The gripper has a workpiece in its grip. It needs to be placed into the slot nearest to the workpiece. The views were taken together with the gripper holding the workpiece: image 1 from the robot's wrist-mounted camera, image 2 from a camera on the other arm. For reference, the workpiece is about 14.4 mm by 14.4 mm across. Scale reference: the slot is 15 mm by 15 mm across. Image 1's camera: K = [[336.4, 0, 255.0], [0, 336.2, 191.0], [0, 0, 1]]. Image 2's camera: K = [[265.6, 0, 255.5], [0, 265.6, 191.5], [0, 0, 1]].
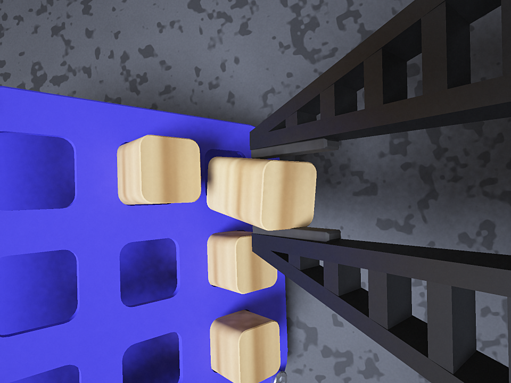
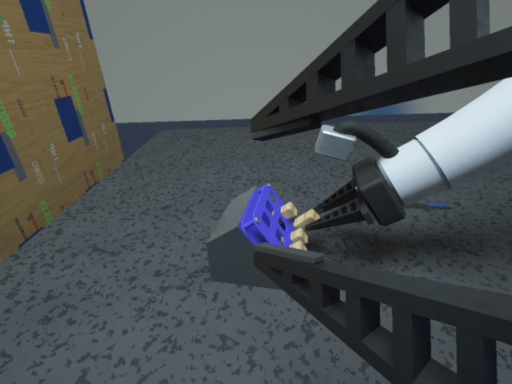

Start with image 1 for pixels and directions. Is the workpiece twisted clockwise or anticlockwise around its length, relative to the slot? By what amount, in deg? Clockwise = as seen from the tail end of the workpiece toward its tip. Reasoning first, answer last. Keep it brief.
Across its tip, its midline runs from (229, 209) to (232, 157)
Matched to the slot, that would run from (229, 209) to (232, 157)
So it's rolled about 0°
So: 0 degrees
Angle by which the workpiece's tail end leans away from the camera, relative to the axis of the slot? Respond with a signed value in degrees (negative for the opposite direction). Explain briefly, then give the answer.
Tip at (231, 183)
20 mm back along its center line: (273, 192)
If it were straight, that would be at (283, 178)
The difference has a component of 10.0 px nearer to the camera
At about 3.11 px/mm, that's 10.0 / 3.11 = 3.2 mm
Its tail end leans asin(3.2 / 20) = 9° that way, so its tip points further from the camera
So: -9
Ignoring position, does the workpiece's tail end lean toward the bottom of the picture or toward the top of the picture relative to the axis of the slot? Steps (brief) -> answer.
Tip at (231, 183)
20 mm back along its center line: (273, 192)
If it were straight, that would be at (283, 178)
The difference has a component of 12.2 px toward the bottom of the picture
At about 4.4 px/mm, that's 12.2 / 4.4 = 2.8 mm
Its tail end leans asin(2.8 / 20) = 8° that way, so its tip points toward the top of the picture
So: Down
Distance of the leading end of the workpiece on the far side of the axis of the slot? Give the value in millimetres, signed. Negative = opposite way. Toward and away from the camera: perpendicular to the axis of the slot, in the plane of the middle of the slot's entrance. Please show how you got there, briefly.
Image 1: tip at (231, 183), slot at (227, 176)
Image 2: tip at (298, 226), slot at (295, 227)
Let g be the gap along the axis, d the offset away from image 1's camera, and s the offset downward in image 1
s ≈ 2.3 mm
In image 1 it looks 0.8 mm out along the axis: 0.6 g + 0.8 d - 0.02 s = 0.8
In image 2 it looks 3.3 mm out along the axis: 0.94 g + 0.19 d - 0.29 s = 3.3
Solving: g = 4.7 mm, d = -2.5 mm
So: -2.5
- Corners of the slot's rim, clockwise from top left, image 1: (204, 148), (246, 151), (247, 201), (205, 202)
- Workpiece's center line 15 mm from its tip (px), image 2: (307, 220)
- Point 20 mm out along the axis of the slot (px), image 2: (310, 220)
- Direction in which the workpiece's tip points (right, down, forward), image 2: [-0.65, 0.50, 0.57]
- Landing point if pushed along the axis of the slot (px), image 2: (294, 227)
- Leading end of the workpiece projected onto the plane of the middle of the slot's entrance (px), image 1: (221, 184)
